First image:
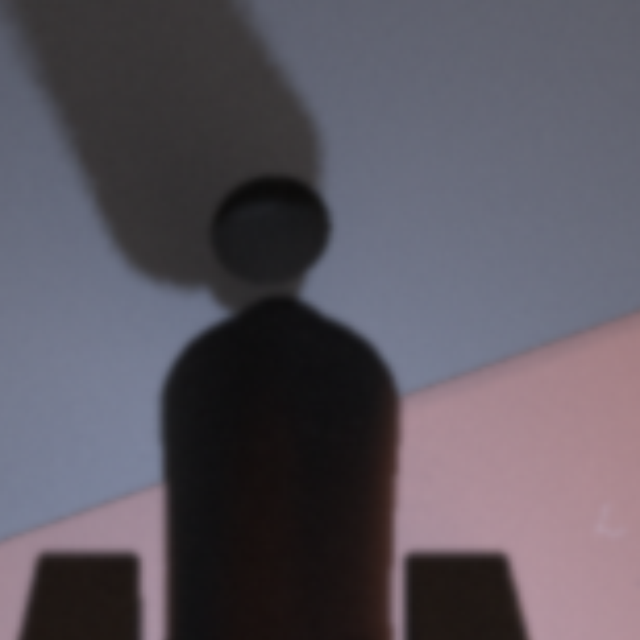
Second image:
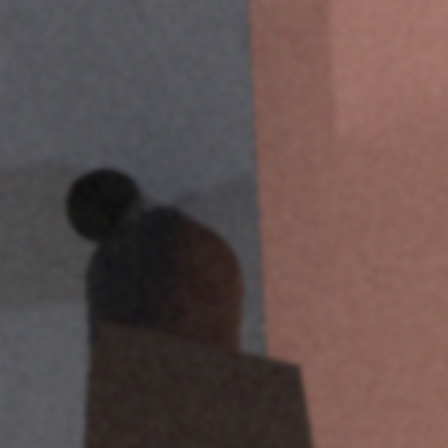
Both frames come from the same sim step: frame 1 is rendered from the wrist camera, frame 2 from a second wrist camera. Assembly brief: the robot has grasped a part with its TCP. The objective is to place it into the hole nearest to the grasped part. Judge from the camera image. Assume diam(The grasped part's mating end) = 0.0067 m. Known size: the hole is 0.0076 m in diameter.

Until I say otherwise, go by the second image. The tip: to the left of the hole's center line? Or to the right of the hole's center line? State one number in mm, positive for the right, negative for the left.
5.5
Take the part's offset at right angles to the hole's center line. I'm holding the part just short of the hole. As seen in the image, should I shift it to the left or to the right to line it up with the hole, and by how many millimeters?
To the left, 5.5 mm
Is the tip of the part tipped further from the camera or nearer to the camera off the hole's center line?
Nearer
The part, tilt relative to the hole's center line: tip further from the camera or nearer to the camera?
Nearer
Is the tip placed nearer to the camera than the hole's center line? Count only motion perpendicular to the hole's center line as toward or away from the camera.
No
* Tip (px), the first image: (280, 331)
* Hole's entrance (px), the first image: (271, 230)
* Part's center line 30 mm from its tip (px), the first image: (278, 608)
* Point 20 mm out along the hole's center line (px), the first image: (327, 383)
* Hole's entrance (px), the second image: (105, 206)
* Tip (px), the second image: (163, 229)
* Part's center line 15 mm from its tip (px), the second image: (164, 317)
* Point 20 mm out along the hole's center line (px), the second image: (102, 286)
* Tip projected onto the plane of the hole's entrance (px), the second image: (163, 219)
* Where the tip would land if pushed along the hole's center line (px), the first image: (273, 311)
